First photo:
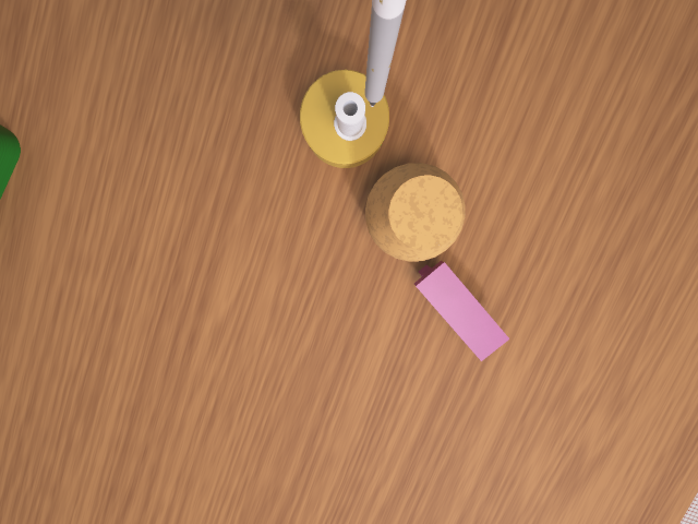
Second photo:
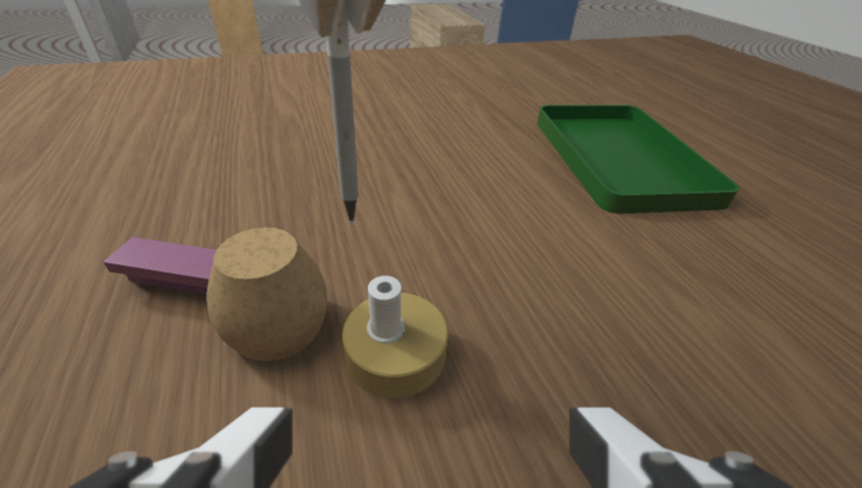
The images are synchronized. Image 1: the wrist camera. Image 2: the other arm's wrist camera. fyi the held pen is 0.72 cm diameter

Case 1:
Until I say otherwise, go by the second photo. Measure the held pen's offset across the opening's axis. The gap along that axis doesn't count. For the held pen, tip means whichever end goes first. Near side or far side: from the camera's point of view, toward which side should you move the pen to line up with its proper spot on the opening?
Near side
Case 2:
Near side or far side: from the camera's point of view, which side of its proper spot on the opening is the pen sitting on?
Far side
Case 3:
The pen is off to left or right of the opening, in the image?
Left
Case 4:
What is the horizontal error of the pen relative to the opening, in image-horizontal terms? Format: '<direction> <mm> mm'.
left 13 mm
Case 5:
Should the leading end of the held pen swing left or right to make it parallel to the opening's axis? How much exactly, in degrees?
0.6° right
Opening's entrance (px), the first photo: [350, 108]
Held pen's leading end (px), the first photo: [372, 106]
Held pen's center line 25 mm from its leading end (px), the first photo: [375, 83]
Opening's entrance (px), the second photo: [384, 287]
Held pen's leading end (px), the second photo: [352, 227]
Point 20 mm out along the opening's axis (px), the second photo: [383, 256]
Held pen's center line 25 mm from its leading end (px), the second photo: [348, 176]
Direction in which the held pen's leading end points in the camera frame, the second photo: [-0.06, 0.77, 0.63]
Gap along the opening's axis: 35 mm
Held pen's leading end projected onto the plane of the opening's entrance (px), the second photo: [357, 284]
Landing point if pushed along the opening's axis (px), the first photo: [367, 127]
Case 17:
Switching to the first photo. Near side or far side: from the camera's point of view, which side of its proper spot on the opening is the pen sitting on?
Near side
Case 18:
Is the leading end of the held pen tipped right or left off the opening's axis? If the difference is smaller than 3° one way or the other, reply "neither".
neither
